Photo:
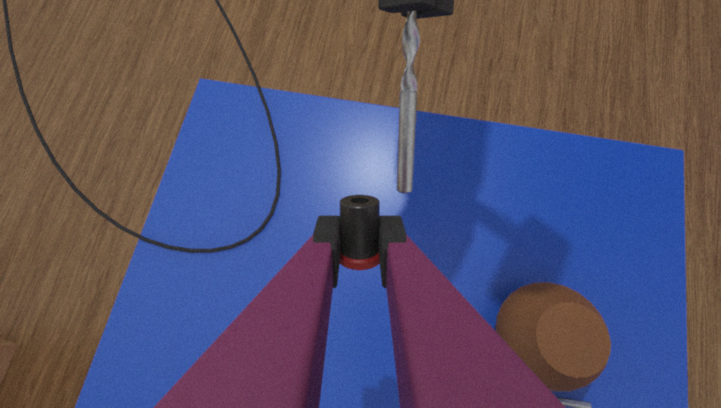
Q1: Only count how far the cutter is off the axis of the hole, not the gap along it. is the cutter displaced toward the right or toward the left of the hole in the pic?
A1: toward the right
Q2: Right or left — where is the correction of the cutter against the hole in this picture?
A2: Left
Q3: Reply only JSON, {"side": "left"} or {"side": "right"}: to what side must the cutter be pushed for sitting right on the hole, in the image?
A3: {"side": "left"}
